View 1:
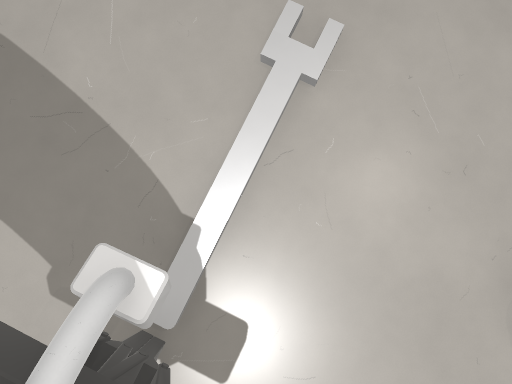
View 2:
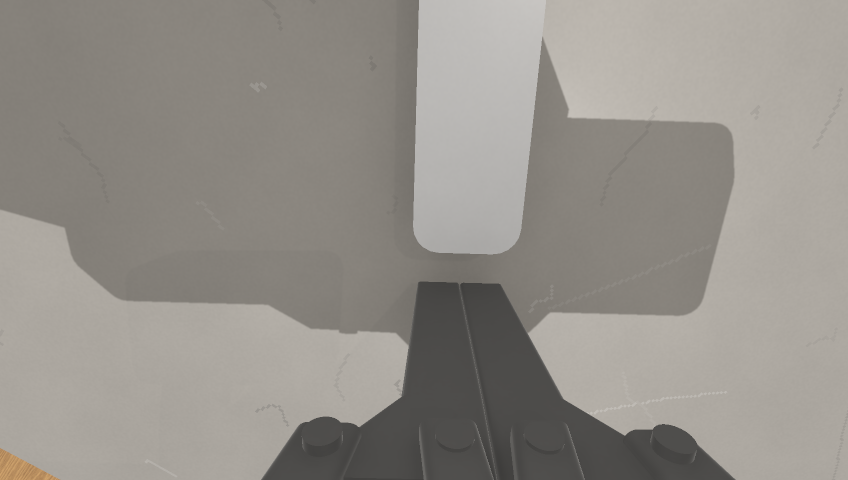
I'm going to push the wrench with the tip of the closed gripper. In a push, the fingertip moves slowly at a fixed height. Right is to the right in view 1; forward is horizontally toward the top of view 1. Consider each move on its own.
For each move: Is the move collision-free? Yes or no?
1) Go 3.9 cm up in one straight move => Yes
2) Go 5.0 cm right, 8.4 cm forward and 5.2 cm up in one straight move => No
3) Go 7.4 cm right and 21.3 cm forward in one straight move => No
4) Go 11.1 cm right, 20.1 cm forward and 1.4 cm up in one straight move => No
